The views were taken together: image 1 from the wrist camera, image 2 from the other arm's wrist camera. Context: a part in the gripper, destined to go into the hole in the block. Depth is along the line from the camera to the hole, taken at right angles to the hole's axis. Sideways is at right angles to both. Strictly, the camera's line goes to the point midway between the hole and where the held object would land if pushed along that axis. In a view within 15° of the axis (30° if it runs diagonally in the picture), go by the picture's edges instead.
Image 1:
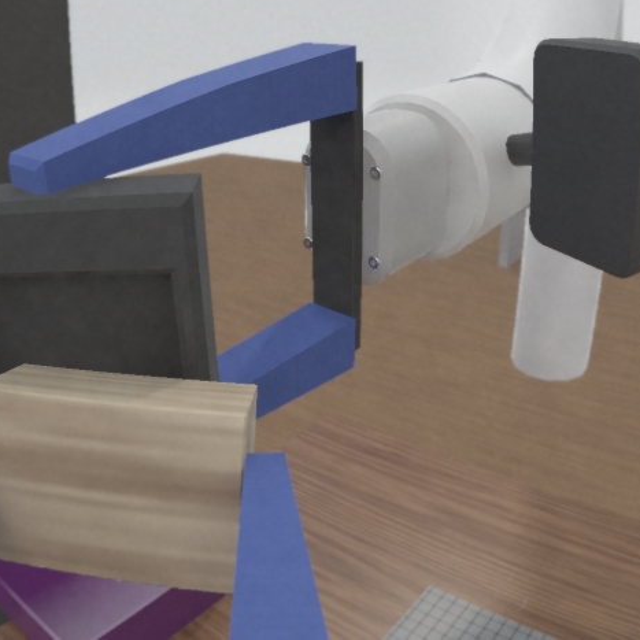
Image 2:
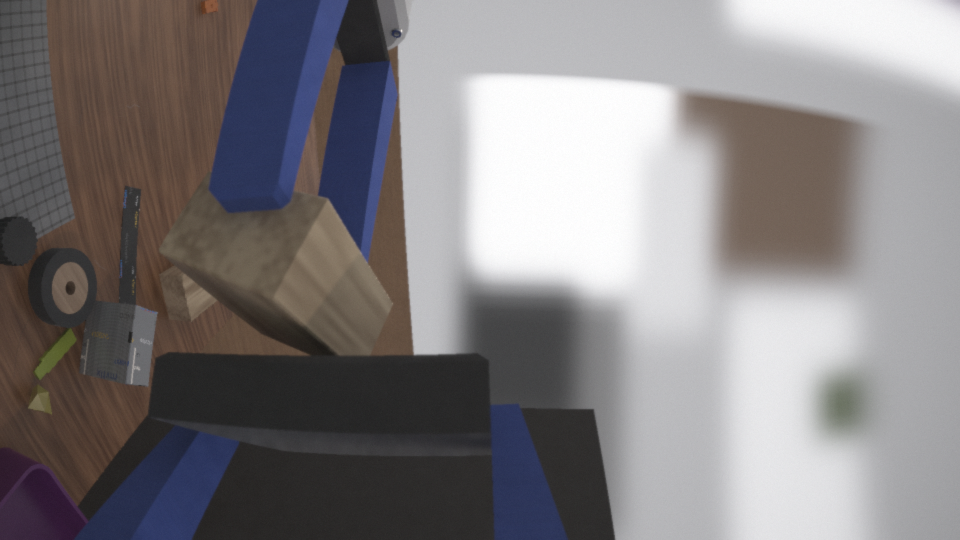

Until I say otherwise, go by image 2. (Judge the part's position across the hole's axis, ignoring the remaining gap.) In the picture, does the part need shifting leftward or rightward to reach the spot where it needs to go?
It needs shifting rightward.
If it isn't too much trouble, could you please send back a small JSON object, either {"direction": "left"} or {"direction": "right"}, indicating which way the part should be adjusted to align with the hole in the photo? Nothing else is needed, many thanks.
{"direction": "right"}
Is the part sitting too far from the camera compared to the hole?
No
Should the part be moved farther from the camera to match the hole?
Yes
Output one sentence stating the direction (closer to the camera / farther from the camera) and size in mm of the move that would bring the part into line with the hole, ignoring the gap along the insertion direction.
Move it 10 mm farther from the camera.
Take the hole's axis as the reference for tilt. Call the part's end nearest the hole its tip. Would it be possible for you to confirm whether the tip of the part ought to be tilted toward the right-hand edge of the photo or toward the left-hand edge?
It ought to be tilted toward the right-hand edge.
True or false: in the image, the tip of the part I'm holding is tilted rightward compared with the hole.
False
